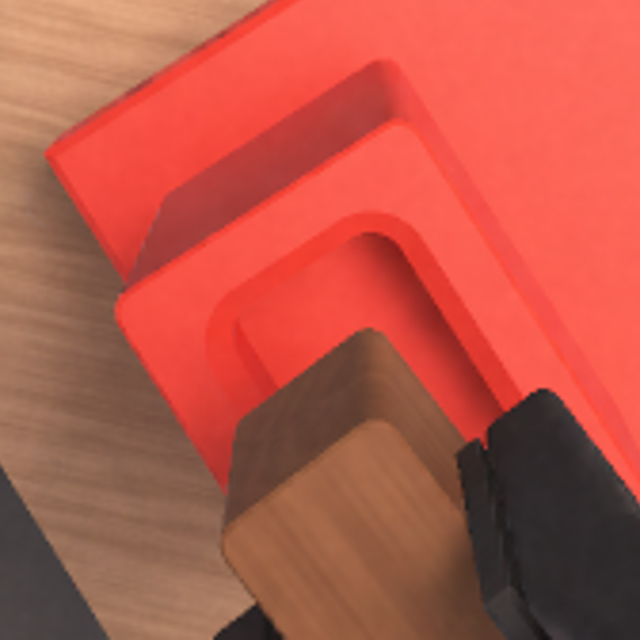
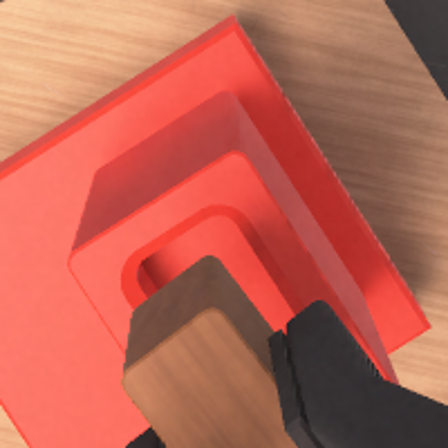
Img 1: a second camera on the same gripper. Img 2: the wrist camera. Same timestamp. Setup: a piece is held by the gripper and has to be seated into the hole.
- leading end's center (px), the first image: (423, 537)
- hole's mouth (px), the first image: (407, 447)
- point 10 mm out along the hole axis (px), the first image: (413, 487)
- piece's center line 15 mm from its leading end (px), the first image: (434, 627)
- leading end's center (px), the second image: (241, 378)
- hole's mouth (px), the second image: (240, 340)
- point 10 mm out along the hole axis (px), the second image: (243, 371)
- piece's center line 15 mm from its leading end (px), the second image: (247, 430)
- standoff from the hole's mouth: 16 mm
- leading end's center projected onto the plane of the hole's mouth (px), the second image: (236, 328)
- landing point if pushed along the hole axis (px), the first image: (413, 468)
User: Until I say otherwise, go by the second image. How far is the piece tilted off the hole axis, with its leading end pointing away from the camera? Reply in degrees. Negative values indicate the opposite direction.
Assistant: 2.4
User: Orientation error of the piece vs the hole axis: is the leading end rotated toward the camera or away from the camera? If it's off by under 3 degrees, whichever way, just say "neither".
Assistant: neither
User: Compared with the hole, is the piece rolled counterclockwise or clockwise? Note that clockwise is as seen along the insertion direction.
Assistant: counterclockwise
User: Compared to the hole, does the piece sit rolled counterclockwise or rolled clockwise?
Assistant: counterclockwise
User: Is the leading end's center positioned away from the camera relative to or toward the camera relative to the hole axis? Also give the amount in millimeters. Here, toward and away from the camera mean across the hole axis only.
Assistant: toward, 2 mm
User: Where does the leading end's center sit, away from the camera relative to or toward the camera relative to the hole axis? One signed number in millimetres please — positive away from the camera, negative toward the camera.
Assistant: -2
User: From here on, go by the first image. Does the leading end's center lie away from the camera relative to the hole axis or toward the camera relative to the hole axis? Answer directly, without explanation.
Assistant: away
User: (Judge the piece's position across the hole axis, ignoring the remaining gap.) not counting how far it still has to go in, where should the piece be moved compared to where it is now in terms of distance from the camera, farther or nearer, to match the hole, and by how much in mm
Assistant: nearer, 2 mm
